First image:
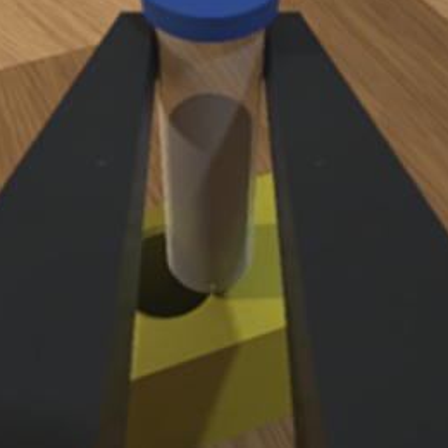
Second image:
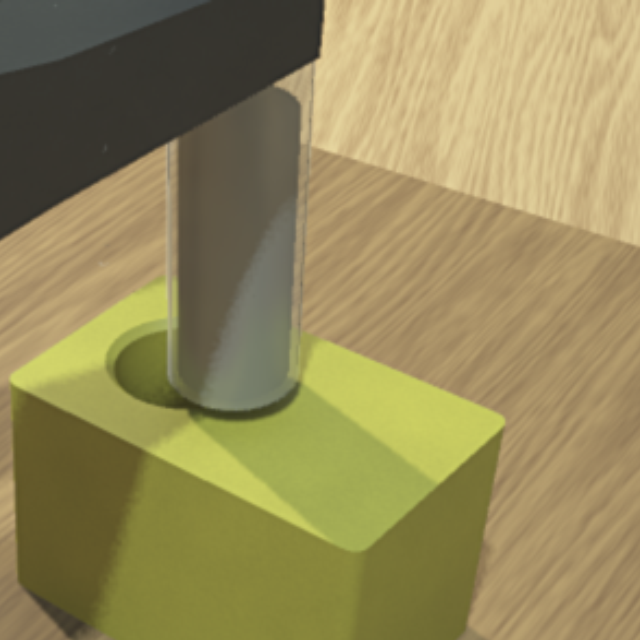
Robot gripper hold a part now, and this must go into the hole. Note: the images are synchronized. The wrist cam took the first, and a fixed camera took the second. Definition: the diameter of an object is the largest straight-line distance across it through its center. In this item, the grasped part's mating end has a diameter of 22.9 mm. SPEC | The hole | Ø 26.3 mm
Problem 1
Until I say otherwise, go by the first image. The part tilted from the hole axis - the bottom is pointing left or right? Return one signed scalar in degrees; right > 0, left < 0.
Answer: 0
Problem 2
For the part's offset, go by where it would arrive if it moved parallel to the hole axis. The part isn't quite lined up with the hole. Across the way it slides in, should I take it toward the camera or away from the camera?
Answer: toward
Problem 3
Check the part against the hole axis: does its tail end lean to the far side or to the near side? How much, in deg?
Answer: 2 degrees to the near side
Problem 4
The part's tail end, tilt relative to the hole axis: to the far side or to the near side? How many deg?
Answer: 2 degrees to the near side
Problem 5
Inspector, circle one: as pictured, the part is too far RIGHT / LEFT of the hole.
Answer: Right
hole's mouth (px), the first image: [168, 269]
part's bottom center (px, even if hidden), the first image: [210, 255]
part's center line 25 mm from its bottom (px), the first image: [210, 196]
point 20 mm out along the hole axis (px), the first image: [165, 221]
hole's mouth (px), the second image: [186, 361]
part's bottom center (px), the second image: [232, 375]
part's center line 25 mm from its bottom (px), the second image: [235, 253]
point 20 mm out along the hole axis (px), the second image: [190, 266]
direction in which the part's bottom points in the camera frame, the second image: [0.08, 0.75, 0.65]
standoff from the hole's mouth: 3.1 mm
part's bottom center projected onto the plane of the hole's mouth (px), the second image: [231, 389]
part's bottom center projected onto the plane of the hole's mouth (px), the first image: [210, 262]
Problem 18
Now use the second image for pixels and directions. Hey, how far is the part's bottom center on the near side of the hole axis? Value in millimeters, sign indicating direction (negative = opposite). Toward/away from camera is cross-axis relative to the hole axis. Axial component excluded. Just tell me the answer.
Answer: 8.0
